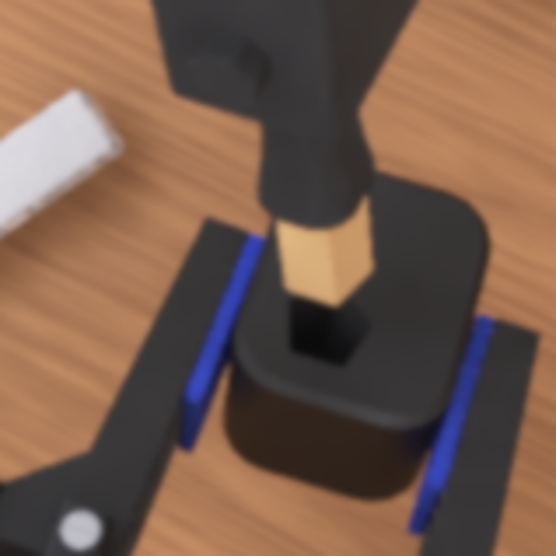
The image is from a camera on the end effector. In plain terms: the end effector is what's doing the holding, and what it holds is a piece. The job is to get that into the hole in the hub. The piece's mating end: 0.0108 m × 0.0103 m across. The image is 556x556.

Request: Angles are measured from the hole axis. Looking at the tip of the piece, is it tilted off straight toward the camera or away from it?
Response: Toward
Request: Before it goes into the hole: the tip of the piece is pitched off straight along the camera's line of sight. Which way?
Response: Toward the lens
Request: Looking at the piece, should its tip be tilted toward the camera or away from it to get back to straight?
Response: away
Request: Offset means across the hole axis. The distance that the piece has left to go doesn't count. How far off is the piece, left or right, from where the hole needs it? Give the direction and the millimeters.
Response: 2 mm left
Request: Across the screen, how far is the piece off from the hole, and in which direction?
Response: 2 mm to the left
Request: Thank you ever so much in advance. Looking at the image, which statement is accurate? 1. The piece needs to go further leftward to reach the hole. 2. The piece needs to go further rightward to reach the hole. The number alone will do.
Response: 2
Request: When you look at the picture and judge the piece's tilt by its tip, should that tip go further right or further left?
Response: The tip should go further left.
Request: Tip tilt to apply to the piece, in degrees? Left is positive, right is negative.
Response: +12°
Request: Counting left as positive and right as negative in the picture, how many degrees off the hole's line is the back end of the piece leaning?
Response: 12°
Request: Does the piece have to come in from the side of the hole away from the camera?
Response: Yes
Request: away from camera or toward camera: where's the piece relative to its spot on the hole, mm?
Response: away from camera, 1 mm
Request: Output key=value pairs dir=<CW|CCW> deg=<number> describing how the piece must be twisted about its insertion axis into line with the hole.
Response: dir=CCW deg=8
